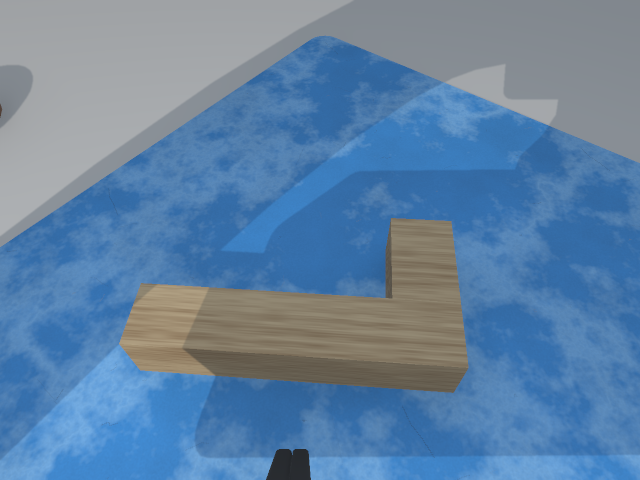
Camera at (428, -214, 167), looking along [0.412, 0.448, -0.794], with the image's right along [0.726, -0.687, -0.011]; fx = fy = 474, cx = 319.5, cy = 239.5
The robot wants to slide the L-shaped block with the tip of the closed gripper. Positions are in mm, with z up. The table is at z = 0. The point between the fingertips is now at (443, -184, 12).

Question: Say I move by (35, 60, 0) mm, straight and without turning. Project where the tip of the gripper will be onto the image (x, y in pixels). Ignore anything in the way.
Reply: (257, 279)

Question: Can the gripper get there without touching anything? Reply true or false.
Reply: false
